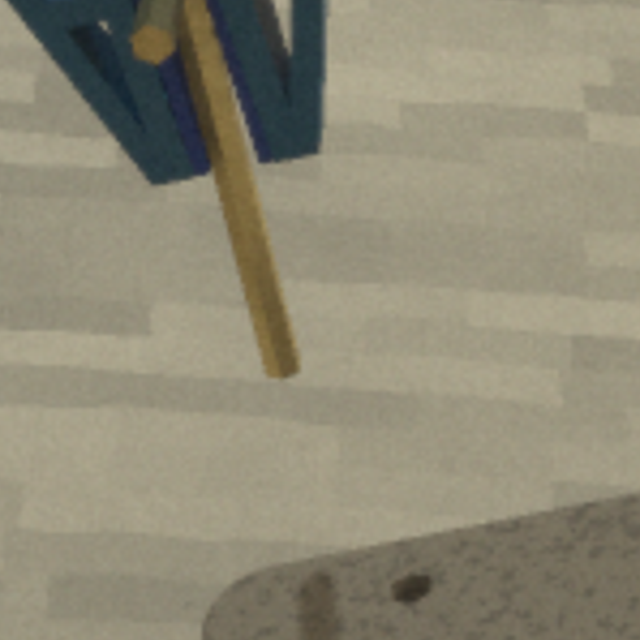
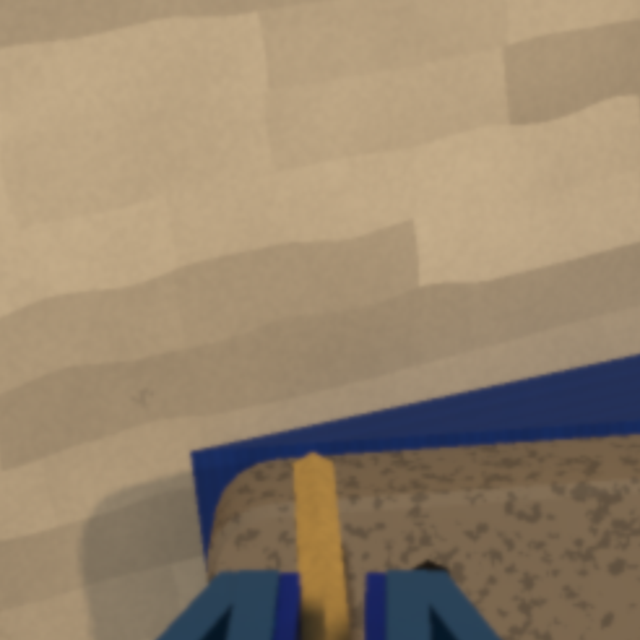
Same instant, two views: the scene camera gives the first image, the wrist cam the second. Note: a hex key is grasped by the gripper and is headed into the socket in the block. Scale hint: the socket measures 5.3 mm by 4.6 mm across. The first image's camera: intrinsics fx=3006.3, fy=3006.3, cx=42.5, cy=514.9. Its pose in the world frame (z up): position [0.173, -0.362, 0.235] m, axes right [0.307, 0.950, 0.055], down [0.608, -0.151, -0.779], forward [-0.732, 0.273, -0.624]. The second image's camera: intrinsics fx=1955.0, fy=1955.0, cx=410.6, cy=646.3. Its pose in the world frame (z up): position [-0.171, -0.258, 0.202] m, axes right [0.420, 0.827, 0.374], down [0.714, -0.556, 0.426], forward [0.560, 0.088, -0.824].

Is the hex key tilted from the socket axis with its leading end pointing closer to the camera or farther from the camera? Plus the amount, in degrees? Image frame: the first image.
1° farther

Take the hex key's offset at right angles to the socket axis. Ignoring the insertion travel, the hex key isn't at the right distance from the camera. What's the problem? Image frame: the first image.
It's too far from the camera.

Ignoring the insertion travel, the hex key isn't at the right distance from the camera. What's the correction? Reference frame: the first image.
Bring it closer to the camera.

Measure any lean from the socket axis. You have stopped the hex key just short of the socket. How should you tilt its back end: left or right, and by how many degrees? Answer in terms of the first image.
Left, 3°
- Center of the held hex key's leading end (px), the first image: (284, 370)
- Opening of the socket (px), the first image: (411, 588)
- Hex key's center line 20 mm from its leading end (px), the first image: (246, 226)
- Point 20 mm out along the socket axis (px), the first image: (366, 449)
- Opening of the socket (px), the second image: (428, 581)
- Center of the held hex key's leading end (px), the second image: (313, 472)
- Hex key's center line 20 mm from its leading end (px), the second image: (319, 563)
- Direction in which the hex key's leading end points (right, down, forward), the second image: [-0.07, -0.48, 0.87]
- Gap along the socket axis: 17.6 mm
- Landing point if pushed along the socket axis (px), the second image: (318, 404)
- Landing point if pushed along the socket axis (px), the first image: (323, 487)

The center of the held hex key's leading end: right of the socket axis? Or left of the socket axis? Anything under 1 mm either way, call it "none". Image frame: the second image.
Left

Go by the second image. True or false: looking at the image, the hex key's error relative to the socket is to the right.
False
